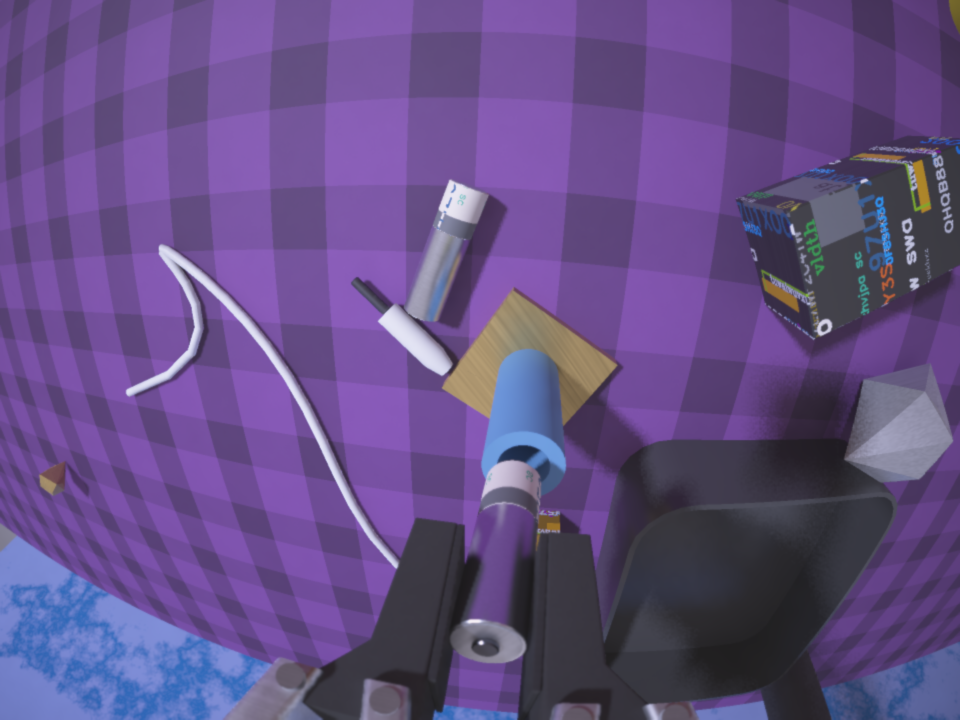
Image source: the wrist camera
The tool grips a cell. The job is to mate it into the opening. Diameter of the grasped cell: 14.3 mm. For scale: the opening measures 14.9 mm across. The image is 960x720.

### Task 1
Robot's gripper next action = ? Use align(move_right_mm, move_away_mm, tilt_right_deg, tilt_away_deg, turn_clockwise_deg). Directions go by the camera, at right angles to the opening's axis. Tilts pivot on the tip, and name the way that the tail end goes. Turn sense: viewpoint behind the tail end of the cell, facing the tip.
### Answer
align(2.3, 1.6, 2, 2, 0)
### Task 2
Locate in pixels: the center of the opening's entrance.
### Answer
[523, 466]
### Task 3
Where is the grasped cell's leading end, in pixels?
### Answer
[513, 482]
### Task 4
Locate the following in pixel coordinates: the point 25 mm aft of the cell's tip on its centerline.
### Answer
[502, 550]
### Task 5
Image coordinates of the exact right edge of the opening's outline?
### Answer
[550, 468]
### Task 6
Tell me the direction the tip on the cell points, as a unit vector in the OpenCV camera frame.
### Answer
[0.15, -0.37, 0.92]
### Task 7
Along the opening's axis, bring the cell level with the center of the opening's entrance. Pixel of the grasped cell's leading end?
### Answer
[515, 461]
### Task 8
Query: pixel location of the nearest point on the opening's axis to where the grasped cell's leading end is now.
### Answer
[522, 487]
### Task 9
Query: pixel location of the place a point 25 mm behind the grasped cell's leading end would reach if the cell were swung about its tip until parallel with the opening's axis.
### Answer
[507, 553]
